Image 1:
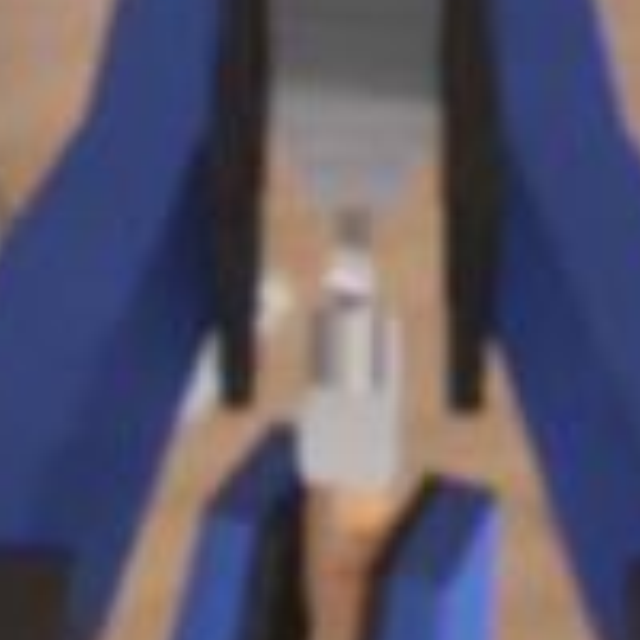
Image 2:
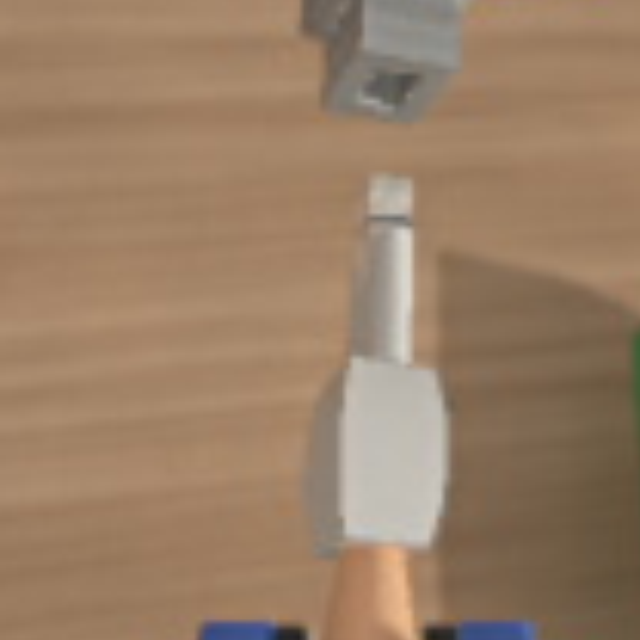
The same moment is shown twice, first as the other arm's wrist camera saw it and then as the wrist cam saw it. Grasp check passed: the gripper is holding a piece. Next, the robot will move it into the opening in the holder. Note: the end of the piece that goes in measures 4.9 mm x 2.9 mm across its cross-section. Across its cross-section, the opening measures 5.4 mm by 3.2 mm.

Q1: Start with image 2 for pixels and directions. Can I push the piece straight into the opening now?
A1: Yes. It's lined up and straight, so guide it straight in.
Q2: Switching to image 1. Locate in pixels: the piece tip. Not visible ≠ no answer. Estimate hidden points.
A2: [351, 224]
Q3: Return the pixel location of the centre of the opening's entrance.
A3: [353, 149]
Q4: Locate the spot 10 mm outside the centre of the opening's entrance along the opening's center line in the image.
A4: [352, 243]
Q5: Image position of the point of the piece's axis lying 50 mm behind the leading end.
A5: [347, 604]
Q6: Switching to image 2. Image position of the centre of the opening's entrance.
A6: [387, 89]
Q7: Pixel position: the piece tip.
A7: [382, 189]
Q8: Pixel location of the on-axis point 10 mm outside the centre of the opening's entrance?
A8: [383, 216]
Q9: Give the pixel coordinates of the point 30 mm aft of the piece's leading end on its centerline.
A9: [368, 604]
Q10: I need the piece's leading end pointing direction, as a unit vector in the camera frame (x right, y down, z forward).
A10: [0.04, -0.95, 0.32]
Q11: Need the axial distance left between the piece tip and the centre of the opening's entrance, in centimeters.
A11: 0.79 cm
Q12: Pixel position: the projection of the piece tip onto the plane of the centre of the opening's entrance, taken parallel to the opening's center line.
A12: [385, 89]
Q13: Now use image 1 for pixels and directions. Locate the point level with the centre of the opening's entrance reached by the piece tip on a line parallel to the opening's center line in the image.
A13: [351, 149]
